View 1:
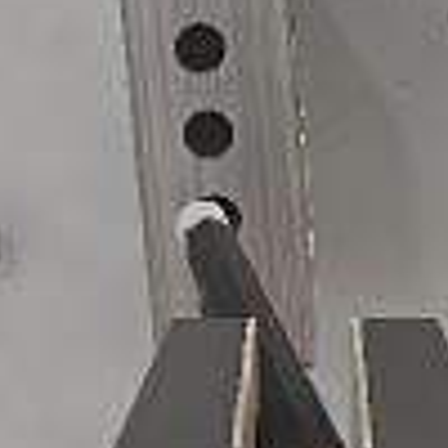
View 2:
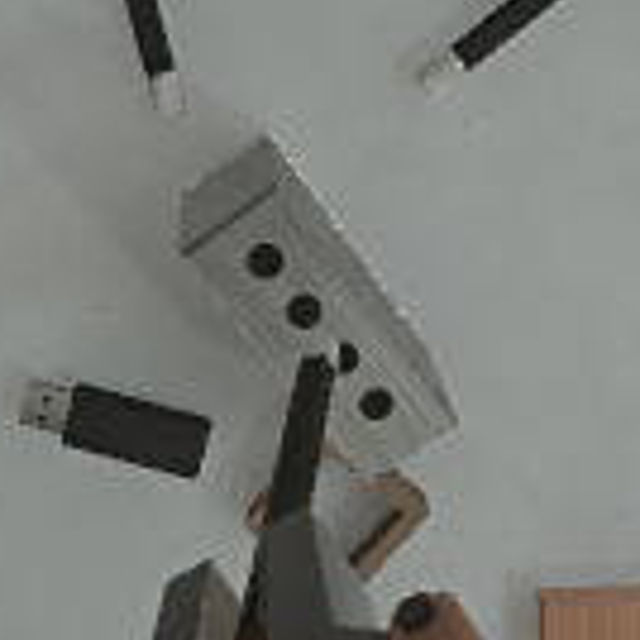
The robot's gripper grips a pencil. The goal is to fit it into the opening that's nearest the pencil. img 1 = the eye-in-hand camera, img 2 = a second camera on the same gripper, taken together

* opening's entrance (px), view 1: [216, 220]
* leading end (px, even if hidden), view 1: [201, 224]
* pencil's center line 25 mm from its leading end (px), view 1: [220, 270]
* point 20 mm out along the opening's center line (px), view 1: [206, 249]
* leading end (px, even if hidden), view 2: [321, 345]
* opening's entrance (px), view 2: [304, 311]
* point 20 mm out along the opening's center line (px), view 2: [311, 347]
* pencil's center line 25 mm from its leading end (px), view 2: [308, 406]
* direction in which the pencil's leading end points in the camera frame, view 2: [0.10, -0.47, 0.88]
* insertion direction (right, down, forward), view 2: [-0.08, -0.41, 0.91]
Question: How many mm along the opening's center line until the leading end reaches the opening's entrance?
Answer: Unclear at this size: probably 1 to 23 mm. A closer look would settle it.
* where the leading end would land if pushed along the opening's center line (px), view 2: [314, 318]
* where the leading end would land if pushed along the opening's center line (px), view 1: [209, 203]
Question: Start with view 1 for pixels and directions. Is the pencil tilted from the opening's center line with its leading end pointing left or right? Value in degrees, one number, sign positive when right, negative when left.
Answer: -11
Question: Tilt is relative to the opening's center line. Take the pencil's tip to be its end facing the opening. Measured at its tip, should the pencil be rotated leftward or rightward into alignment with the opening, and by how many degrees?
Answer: Rightward, 11°
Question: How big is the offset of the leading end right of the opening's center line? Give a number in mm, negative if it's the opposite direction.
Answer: -1
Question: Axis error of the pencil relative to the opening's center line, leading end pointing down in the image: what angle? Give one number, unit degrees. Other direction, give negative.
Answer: -2
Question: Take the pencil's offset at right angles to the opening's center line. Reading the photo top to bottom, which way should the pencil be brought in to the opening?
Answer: Toward the bottom
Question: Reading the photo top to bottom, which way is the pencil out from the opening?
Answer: Toward the top
